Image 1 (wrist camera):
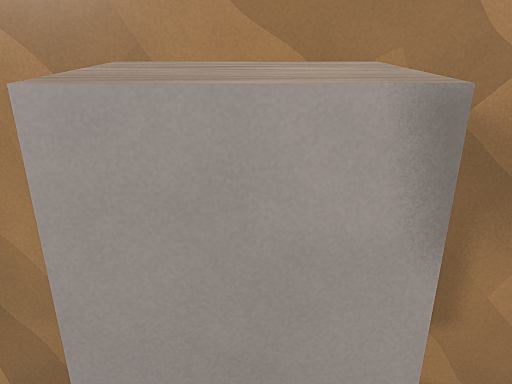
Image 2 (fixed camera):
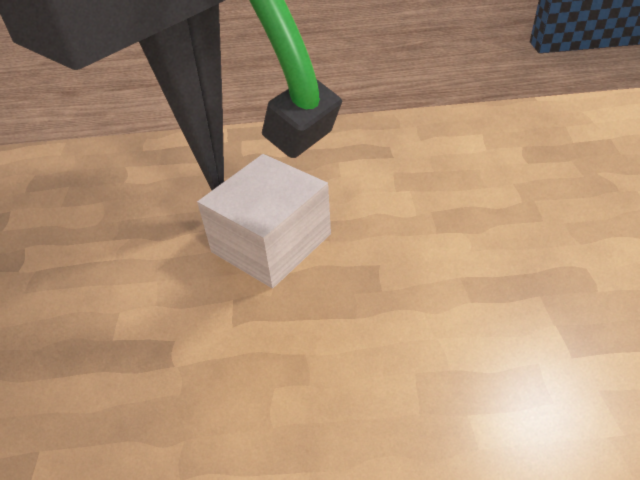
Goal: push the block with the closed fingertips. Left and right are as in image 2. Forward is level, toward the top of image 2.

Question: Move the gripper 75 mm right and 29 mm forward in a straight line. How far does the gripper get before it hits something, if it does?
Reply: About 25 mm
